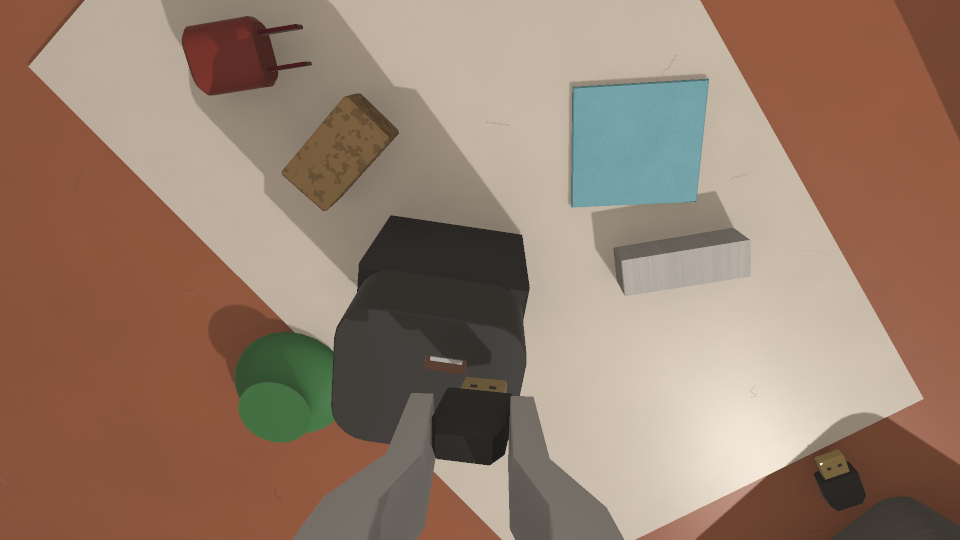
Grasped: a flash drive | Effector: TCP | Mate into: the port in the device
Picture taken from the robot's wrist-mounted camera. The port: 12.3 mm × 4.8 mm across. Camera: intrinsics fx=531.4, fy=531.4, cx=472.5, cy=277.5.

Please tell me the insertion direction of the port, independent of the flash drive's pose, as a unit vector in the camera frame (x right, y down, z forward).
[0.04, -0.38, 0.92]

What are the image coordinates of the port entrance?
(445, 364)

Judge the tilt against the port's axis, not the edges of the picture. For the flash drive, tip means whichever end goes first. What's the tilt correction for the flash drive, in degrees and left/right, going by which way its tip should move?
8° left

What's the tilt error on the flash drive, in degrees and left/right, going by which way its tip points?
8° right

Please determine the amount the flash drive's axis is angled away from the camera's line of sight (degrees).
26 degrees

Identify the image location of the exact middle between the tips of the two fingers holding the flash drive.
(471, 429)

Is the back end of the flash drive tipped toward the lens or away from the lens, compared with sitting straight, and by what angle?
Toward the lens, 9°

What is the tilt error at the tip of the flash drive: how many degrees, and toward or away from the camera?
9° away from the camera

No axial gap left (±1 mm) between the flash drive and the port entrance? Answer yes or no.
No

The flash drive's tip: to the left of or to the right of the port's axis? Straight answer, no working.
Right

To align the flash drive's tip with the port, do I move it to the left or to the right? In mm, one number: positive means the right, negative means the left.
-12.4

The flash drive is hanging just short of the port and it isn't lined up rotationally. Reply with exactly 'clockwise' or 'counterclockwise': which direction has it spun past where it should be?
counterclockwise

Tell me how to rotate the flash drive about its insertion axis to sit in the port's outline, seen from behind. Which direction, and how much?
Clockwise, 8 degrees

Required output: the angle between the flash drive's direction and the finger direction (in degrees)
12 degrees

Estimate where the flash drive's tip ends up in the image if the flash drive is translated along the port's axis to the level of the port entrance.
(486, 376)

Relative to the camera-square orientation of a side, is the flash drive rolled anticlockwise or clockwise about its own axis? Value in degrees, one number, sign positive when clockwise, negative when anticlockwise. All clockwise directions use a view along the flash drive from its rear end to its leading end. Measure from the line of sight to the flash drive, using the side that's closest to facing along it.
-16

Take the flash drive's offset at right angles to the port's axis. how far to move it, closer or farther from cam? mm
closer, 2.5 mm

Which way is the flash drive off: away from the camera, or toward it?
away

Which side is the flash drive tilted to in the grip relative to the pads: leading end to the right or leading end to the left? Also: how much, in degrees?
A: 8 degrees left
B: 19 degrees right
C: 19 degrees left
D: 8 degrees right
D

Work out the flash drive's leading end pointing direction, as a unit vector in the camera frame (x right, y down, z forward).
[0.17, -0.23, 0.96]

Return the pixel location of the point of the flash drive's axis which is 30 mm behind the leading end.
(466, 439)

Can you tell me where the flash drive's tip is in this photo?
(486, 385)
